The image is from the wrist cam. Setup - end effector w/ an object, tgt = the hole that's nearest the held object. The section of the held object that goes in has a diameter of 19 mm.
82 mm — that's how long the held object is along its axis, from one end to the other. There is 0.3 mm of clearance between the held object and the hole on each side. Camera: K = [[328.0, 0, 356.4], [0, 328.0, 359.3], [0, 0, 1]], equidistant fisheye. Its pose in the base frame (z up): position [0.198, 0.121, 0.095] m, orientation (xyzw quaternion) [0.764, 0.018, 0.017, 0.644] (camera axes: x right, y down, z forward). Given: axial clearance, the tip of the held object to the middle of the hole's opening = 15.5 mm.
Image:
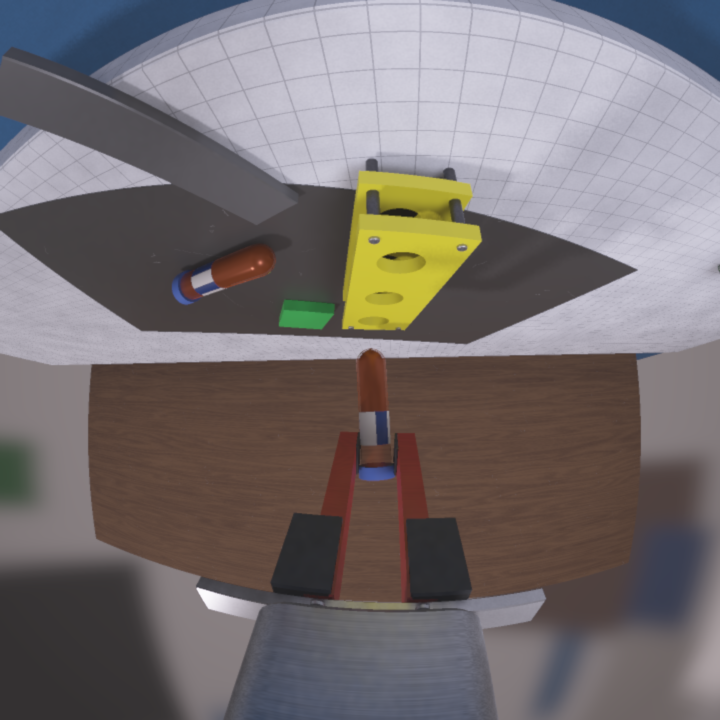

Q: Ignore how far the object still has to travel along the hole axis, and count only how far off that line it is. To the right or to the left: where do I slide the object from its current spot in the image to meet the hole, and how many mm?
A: To the right, 2 mm

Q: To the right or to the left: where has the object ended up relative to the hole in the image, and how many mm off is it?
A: To the left, 2 mm

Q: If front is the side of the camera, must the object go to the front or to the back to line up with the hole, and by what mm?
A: To the front, 10 mm.

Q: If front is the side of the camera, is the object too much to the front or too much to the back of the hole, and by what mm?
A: Too much to the back, 10 mm.

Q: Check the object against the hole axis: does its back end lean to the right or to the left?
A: Right

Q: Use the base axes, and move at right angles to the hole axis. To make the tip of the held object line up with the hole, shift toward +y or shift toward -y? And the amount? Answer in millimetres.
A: 10 mm +y

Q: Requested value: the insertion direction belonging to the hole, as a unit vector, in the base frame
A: [0.00, 0.00, -1.00]

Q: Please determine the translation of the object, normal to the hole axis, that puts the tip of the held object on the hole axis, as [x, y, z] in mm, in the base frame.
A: [1.4, 10.3, 0.0]

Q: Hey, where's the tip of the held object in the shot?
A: (370, 348)

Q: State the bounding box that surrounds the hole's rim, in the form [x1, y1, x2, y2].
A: [358, 316, 389, 325]

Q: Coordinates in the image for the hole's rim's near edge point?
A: (373, 316)

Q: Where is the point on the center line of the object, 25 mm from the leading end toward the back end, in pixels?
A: (372, 387)

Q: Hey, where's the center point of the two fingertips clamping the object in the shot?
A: (377, 445)

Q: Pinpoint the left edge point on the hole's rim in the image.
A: (358, 321)

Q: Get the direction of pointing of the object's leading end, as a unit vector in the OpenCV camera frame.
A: [-0.05, -0.98, 0.17]

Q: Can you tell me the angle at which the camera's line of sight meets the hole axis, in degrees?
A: 74

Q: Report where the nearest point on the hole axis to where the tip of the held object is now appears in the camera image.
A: (374, 345)

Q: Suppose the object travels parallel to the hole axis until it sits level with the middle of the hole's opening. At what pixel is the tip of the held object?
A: (369, 325)

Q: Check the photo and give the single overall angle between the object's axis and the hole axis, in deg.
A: 3
